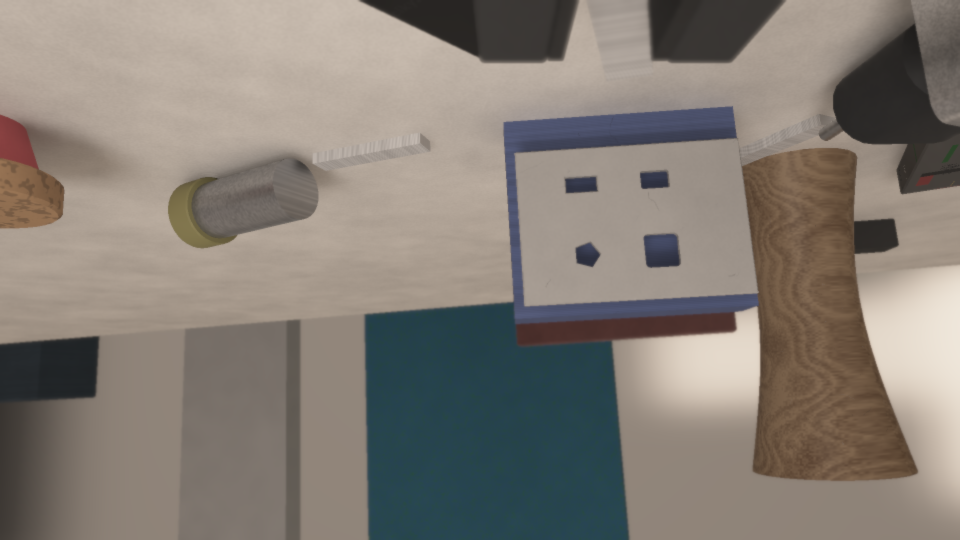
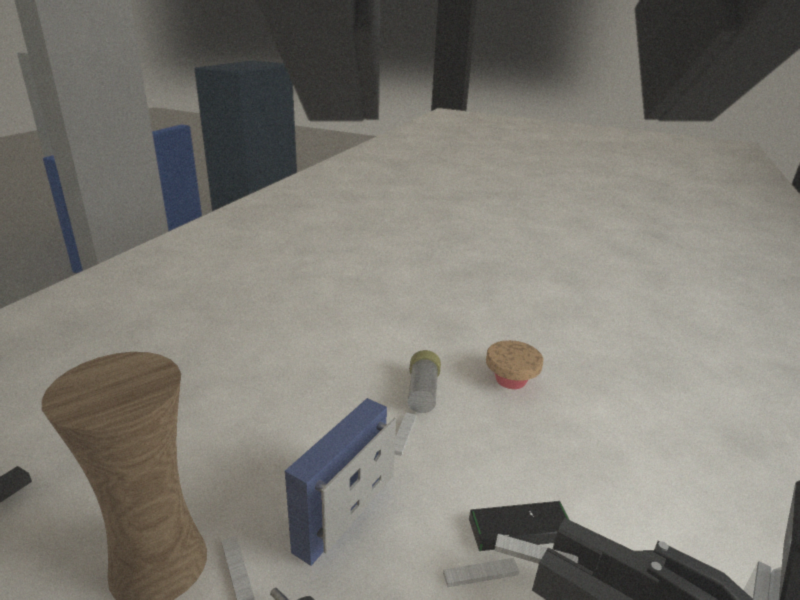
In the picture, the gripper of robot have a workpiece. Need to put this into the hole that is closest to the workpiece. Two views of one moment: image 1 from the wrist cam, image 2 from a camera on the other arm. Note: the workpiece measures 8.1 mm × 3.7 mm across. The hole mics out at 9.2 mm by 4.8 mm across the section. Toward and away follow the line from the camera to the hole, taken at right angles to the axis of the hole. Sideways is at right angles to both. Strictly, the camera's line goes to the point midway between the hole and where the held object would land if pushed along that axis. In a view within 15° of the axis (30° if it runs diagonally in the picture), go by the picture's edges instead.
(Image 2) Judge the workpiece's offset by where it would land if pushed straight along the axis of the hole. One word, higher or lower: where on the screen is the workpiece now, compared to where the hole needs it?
higher
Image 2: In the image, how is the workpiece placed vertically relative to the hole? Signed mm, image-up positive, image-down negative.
+1.7 mm
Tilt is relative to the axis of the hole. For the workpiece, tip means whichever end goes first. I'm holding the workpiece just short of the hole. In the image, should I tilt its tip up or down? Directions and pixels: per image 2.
Up
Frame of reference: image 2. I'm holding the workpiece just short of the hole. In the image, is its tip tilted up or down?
Down
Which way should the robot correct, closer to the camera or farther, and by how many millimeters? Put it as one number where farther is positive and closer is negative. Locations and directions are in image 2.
+2.6 mm
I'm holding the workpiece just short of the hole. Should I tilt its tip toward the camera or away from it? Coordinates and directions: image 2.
Away from the camera.
